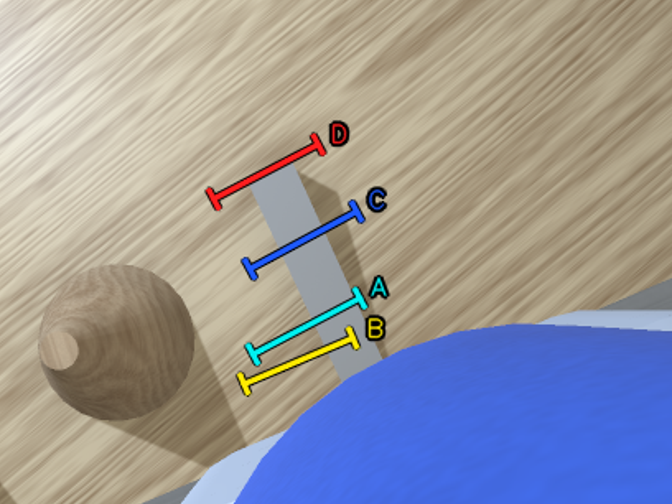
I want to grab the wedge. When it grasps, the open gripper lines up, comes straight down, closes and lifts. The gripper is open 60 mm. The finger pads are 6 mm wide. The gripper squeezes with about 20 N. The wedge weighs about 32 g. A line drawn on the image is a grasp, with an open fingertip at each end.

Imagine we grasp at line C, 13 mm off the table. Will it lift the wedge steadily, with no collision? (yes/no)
yes
